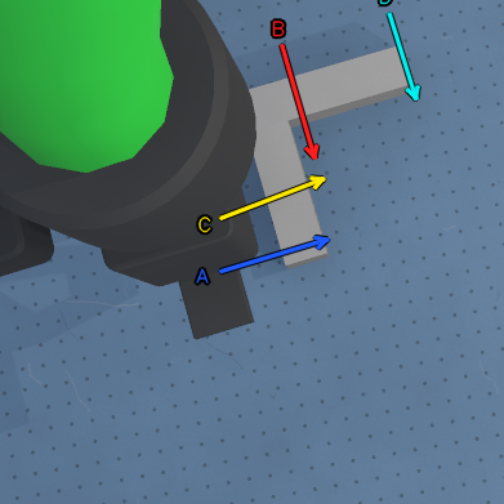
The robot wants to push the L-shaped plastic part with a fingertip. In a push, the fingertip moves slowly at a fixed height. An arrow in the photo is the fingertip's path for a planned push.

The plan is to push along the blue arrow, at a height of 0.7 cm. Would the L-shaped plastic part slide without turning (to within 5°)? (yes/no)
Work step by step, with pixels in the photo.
The push goes from (220, 271) to (326, 239).
In the photo, it goes mostly right.
The center of mass is at (309, 137).
The push's line passes below the center of mass.
Pushing right, below the center of mass, turns it counterclockwise.
Answer: no
